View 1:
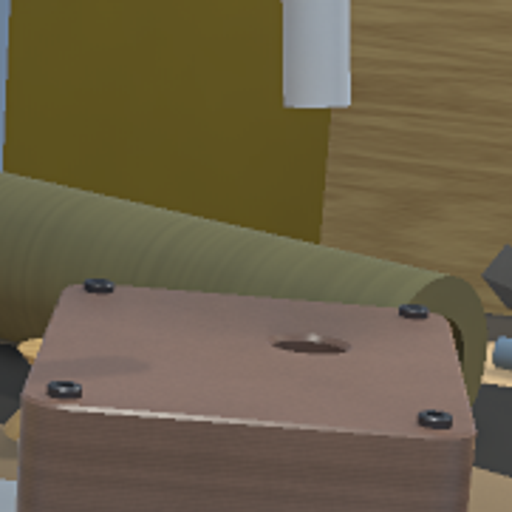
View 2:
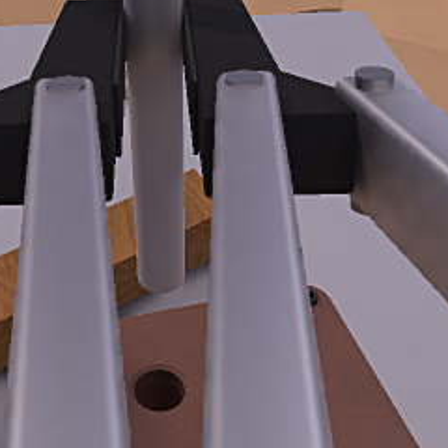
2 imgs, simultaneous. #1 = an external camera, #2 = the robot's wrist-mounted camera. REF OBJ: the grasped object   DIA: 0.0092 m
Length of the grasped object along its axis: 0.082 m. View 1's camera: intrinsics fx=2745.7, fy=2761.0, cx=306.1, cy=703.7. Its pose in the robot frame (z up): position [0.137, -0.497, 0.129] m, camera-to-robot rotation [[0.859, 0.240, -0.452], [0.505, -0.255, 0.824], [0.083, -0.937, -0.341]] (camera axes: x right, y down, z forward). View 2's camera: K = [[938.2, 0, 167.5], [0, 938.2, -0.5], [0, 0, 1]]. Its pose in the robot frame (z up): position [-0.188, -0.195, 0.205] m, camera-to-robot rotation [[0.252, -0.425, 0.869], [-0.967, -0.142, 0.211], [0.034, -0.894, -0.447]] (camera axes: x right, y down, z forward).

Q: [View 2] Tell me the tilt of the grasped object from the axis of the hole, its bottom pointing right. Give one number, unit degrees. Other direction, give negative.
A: +3

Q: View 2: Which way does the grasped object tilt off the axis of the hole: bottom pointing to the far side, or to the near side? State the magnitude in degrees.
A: 7° to the far side

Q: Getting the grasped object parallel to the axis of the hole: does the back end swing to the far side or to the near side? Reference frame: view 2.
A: Far side

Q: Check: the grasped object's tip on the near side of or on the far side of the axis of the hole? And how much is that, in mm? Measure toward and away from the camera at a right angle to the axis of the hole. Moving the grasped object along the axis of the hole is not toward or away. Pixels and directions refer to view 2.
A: 1.9 mm to the near side

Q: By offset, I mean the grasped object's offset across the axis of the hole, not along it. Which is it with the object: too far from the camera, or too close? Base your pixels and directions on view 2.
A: Too close to the camera, 1.9 mm.
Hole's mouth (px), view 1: (308, 343)
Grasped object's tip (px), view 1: (317, 105)
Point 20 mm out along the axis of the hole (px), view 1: (320, 202)
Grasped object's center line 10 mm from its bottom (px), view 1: (316, 30)
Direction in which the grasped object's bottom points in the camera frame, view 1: [0.01, 0.96, 0.26]
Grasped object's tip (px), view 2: (161, 274)
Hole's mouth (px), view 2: (159, 387)
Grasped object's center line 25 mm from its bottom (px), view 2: (158, 179)
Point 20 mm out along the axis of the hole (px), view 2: (162, 317)
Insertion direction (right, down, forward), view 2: [-0.03, 0.89, 0.45]
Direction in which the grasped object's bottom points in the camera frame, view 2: [0.02, 0.84, 0.55]
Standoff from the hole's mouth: 33.0 mm
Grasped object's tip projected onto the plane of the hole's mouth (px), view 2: (156, 394)
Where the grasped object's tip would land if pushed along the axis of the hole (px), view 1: (297, 341)

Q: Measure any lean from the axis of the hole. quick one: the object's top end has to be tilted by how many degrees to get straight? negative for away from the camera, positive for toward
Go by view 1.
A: +5°

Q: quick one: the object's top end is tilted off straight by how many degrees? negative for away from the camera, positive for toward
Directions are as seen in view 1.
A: -5°

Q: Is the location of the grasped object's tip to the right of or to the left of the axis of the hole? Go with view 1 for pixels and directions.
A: Left
